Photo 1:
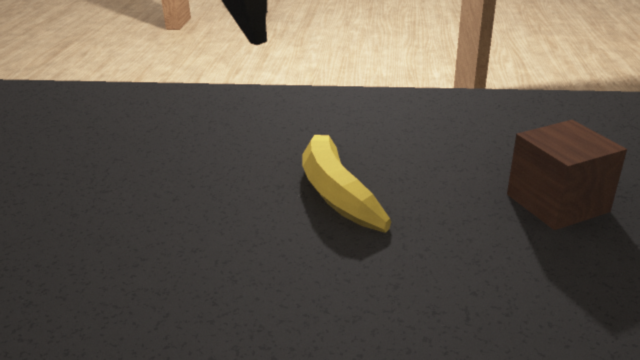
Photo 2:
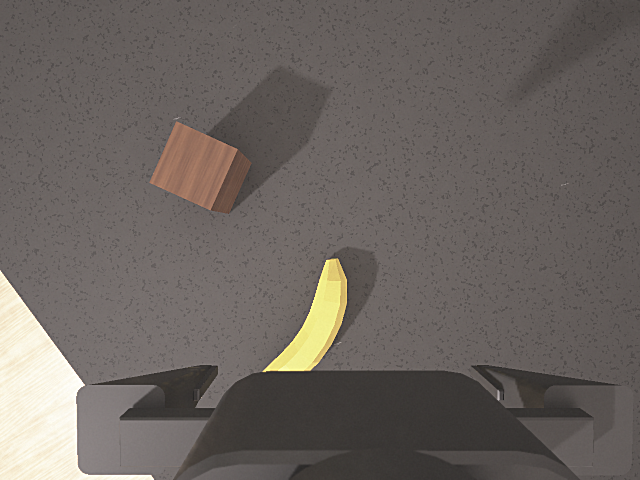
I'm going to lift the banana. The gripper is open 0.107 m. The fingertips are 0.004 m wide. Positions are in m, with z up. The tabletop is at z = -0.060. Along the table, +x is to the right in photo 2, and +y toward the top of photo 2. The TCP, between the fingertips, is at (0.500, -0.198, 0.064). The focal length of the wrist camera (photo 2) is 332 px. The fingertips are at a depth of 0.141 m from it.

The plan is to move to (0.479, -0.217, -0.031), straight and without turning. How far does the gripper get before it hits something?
All the way

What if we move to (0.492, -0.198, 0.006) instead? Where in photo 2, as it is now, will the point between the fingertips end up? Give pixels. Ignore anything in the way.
(323, 329)

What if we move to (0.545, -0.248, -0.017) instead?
(402, 393)

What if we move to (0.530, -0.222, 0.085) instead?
(430, 460)

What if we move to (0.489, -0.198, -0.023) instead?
(318, 316)
